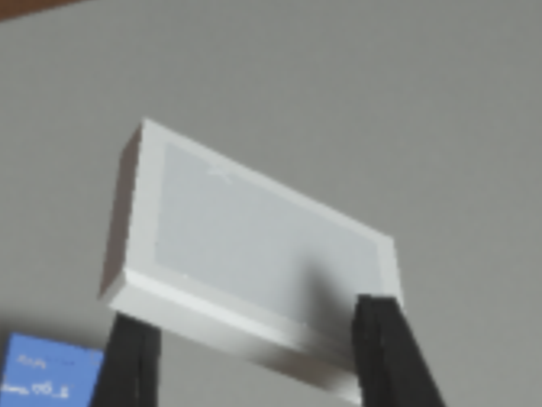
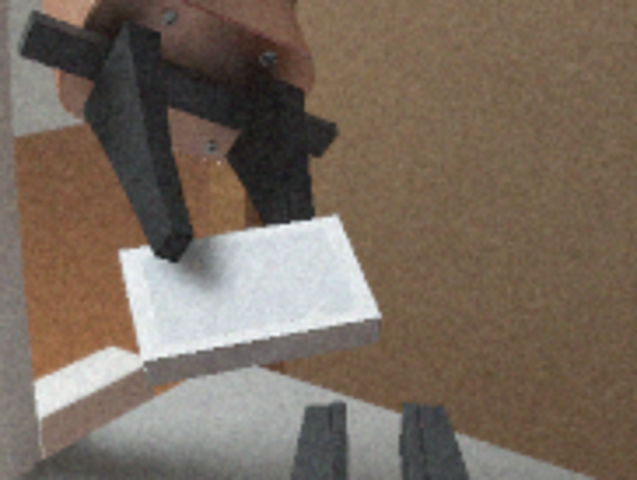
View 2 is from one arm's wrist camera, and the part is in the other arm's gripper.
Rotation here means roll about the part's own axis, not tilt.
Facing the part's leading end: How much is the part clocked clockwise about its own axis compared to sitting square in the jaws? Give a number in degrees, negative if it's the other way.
-30.7
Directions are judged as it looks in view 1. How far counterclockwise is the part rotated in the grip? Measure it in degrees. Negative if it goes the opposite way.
-30.7
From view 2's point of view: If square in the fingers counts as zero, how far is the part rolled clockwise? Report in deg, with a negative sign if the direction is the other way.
-30.7
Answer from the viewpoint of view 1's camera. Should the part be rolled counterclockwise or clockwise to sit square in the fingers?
counterclockwise
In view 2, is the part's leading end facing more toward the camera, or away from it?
toward
